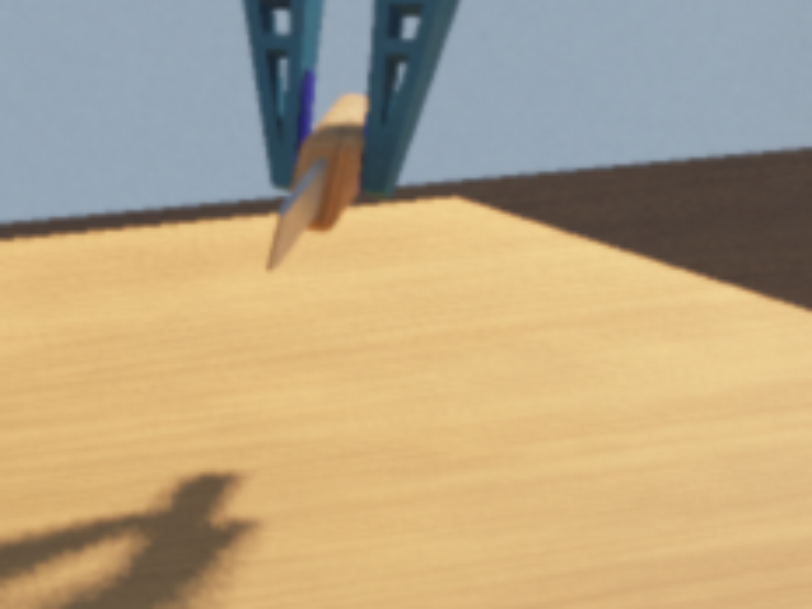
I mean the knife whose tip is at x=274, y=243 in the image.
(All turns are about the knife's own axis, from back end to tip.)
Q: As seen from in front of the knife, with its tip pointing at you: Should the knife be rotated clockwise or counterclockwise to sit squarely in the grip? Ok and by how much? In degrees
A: 12° counterclockwise

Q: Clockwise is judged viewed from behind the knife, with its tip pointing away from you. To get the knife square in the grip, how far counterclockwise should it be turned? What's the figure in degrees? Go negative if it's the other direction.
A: -12

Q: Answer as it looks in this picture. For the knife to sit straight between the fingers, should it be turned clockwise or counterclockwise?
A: counterclockwise

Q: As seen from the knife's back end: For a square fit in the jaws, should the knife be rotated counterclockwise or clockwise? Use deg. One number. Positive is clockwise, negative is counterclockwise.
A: 12
